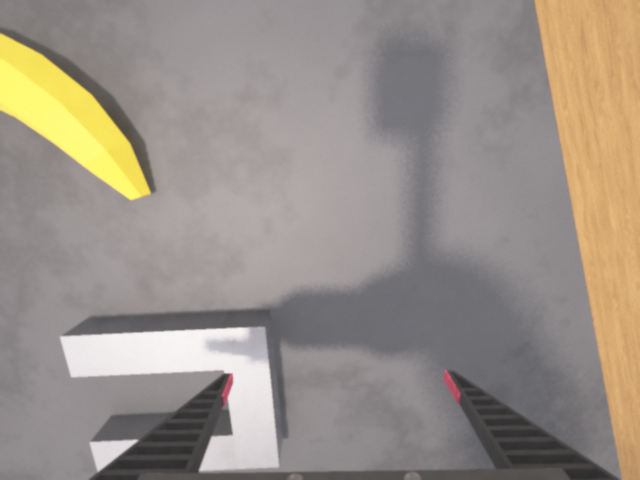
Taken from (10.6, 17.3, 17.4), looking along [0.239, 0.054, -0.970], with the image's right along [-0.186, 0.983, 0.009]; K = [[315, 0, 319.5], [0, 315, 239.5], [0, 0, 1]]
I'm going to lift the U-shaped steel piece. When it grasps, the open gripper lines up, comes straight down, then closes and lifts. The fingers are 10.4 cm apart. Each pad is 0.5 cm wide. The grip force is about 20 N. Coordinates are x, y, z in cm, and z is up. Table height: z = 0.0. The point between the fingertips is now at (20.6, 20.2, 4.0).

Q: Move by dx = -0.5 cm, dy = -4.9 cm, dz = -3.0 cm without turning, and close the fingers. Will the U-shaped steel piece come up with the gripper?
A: No.

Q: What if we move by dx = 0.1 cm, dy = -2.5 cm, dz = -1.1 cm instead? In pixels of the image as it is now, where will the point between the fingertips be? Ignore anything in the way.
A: (289, 356)

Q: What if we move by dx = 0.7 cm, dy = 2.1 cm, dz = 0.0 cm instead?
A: (377, 395)
